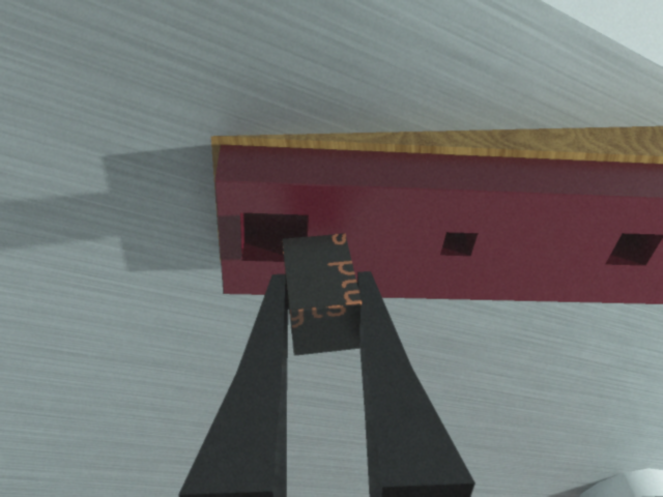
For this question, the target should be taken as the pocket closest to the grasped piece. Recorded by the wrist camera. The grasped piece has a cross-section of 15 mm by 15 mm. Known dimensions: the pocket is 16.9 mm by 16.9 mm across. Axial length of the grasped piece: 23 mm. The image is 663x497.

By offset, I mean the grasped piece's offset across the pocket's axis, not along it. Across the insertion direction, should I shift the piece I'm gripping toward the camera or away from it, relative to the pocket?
I should shift it away from the camera.
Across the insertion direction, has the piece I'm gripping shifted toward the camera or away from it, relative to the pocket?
It has shifted toward the camera.
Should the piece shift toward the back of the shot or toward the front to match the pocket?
Toward the back
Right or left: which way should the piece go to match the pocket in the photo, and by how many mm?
Left, 10 mm
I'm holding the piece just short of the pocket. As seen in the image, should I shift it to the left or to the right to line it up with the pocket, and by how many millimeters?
To the left, 10 mm
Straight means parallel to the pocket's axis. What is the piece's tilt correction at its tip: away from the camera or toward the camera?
The tip needs 4.2° toward the camera.
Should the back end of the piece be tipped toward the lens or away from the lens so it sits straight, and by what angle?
Away from the lens, 4.2°
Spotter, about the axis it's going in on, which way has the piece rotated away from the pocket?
Counterclockwise
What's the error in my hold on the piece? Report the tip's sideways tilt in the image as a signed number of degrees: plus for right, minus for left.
-5.3°
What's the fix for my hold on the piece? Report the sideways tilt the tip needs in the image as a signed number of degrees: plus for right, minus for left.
5.3°
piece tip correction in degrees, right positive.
5.3
